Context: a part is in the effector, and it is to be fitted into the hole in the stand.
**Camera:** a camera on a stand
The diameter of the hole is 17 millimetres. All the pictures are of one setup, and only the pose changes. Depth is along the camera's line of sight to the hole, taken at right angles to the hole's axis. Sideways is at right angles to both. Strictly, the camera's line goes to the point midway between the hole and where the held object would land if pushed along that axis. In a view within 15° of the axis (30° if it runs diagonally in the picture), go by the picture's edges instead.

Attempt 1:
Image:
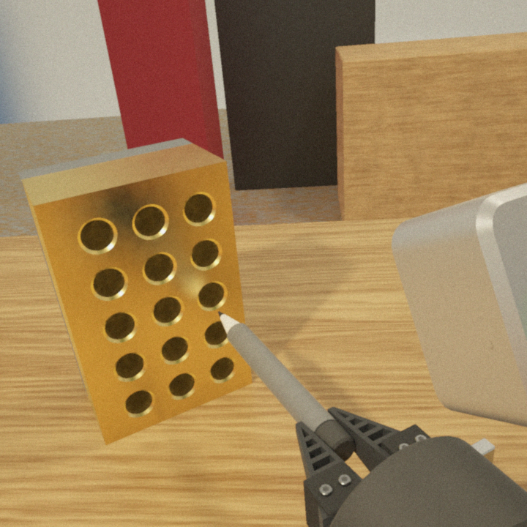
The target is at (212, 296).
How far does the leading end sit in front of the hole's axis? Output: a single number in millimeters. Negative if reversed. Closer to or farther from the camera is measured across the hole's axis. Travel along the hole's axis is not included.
-8
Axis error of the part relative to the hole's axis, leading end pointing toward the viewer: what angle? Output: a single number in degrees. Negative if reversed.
-1.1

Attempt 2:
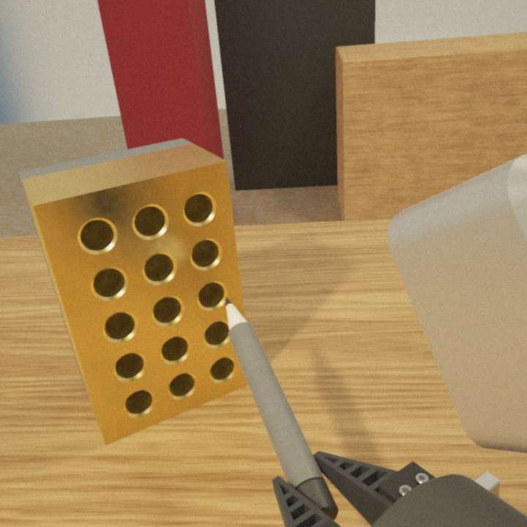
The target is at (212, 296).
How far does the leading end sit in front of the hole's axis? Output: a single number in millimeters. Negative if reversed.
14
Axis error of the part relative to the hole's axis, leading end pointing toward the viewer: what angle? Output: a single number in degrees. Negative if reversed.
3.8

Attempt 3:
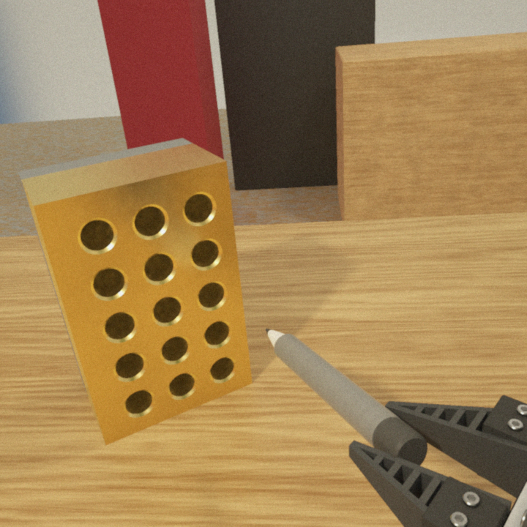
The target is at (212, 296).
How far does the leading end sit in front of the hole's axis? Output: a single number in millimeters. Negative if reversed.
-7
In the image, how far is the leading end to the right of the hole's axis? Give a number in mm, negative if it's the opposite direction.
9
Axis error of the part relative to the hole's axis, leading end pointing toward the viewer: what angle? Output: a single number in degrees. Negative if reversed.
-14.0

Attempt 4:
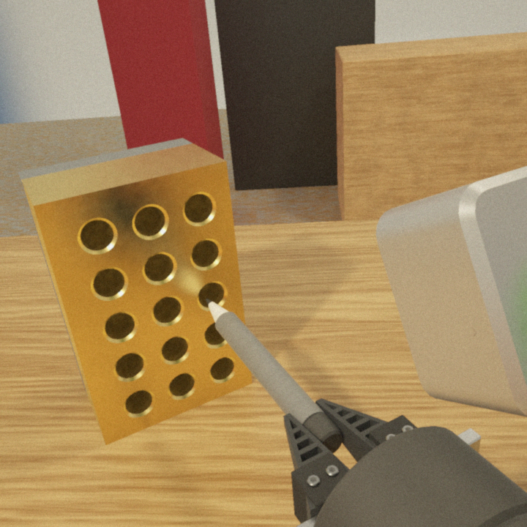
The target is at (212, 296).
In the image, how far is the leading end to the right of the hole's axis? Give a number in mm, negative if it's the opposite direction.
-4
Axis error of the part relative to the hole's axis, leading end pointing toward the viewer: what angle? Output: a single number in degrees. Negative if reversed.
1.8

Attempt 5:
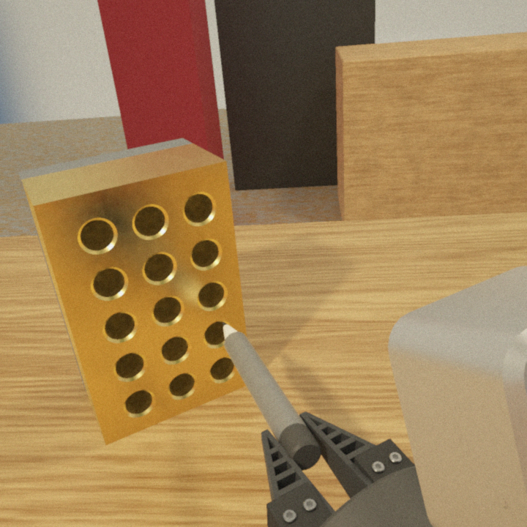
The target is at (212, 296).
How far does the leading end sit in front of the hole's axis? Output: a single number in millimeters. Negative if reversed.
-14
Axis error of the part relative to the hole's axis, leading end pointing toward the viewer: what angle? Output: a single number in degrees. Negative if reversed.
-10.9

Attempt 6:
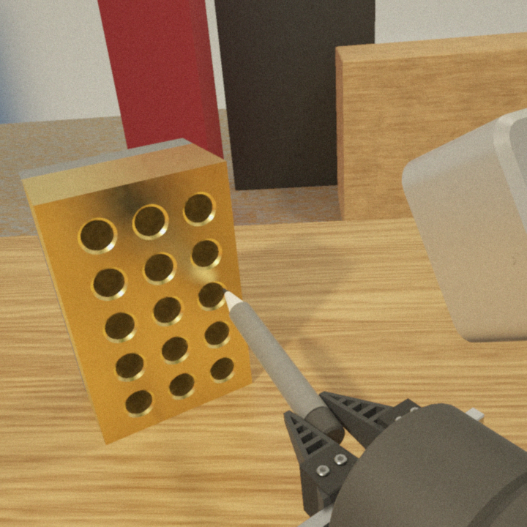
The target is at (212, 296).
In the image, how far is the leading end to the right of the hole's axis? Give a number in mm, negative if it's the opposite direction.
8

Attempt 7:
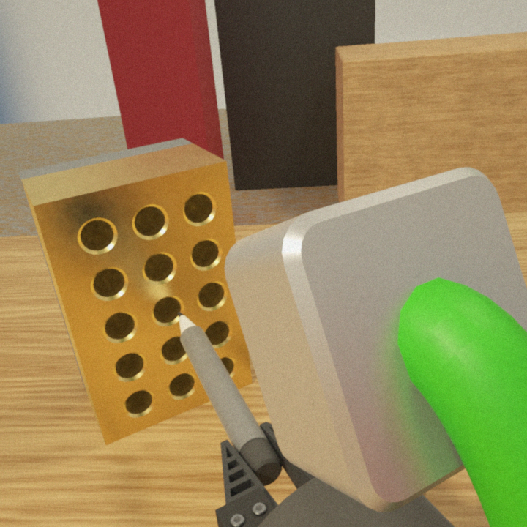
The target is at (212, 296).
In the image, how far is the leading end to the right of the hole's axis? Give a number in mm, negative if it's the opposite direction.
-21

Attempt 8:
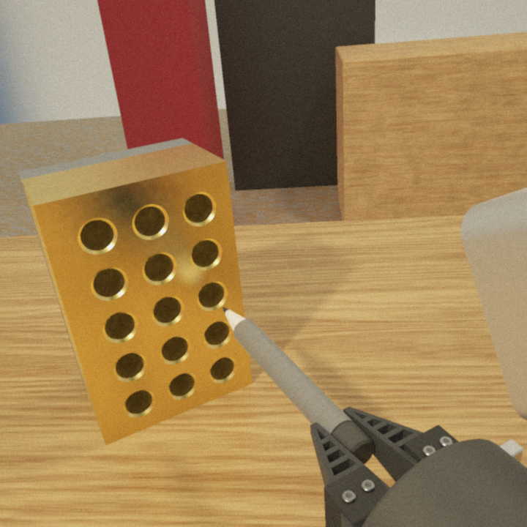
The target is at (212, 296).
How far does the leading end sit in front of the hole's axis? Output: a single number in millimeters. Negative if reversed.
0
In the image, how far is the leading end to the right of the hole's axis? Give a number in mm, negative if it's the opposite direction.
0
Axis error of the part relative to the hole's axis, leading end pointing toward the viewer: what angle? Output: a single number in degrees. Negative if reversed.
0.0
